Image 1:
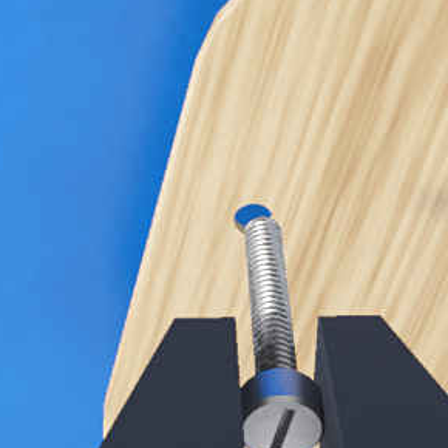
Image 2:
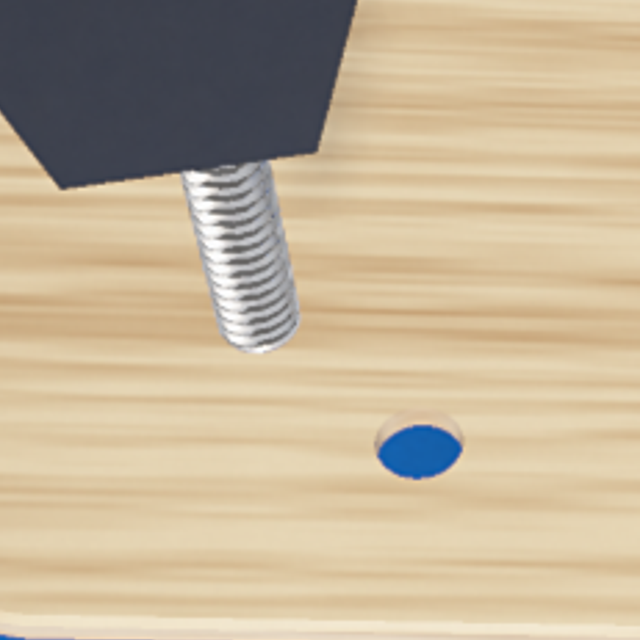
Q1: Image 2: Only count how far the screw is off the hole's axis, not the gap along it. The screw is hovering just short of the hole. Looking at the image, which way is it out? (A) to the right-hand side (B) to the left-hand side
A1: B
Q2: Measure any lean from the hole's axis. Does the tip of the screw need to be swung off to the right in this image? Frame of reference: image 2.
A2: No.
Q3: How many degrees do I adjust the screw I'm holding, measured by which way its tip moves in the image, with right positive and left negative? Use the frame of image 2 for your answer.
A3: -2°
